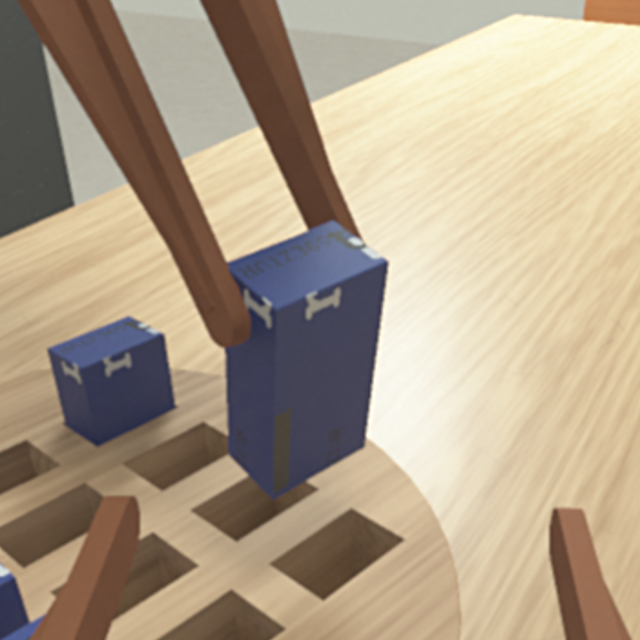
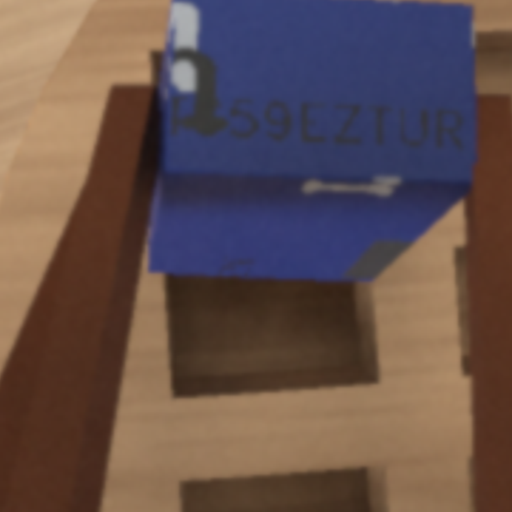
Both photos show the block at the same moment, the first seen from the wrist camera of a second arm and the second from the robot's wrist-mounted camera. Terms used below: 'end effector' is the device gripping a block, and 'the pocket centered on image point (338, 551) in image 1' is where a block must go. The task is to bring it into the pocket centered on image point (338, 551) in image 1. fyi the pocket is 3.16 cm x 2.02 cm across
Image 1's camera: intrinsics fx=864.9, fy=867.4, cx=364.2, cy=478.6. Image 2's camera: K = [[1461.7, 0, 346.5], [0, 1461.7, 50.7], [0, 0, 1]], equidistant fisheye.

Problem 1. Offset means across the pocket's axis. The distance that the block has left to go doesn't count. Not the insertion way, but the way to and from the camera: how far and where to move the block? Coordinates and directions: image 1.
11.8 mm closer to the camera
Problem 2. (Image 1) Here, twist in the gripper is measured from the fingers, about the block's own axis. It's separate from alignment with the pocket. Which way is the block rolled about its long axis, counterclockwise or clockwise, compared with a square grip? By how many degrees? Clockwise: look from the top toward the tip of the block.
1 deg counterclockwise
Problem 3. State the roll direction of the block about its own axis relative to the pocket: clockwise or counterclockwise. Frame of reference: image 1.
clockwise
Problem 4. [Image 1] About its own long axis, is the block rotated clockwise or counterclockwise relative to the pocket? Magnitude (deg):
6 deg clockwise
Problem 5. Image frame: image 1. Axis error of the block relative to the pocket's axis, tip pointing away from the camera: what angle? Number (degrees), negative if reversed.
11
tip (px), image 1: [297, 452]
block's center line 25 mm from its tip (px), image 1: [301, 379]
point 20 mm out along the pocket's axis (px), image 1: [336, 491]
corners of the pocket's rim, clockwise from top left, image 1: [268, 563], [351, 507], [405, 539], [323, 601]
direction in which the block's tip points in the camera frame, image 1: [-0.09, 0.67, 0.74]
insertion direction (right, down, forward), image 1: [0.00, 0.80, 0.60]
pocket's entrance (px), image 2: [257, 110]
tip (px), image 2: [262, 209]
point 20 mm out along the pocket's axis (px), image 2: [262, 99]
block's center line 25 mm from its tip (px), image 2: [284, 164]
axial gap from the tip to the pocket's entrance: 24.3 mm
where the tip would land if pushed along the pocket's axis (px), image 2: [255, 210]
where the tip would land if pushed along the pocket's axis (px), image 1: [301, 524]
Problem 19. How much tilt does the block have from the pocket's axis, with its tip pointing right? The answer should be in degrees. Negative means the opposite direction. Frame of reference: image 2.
-4
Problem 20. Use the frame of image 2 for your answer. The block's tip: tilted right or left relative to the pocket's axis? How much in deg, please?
4 deg left
